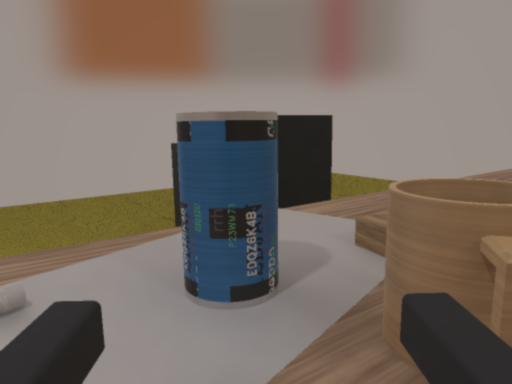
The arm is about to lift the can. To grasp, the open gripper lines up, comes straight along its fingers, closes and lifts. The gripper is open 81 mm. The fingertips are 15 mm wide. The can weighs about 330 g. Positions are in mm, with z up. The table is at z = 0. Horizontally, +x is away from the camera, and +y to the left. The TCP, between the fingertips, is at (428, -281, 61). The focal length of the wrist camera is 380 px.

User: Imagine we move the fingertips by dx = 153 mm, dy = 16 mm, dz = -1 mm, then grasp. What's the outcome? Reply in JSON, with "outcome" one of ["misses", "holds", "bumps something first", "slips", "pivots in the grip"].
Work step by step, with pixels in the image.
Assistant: Open fingertips: (170, 209) and (290, 206)
Their height above the table: 60 mm
Way in: clear.
The fingers overlap it by 27 mm from their tips.
Width at the pads: 63 mm
Once gripped, the pads press on it about 15° from head-on.
Weight: about 330 g
Center of mass: (229, 203)
The pads can hold that.
Answer: {"outcome": "holds"}

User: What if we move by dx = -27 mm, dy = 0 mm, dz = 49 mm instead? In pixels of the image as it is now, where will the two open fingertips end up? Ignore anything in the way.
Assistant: (22, 150) and (467, 142)
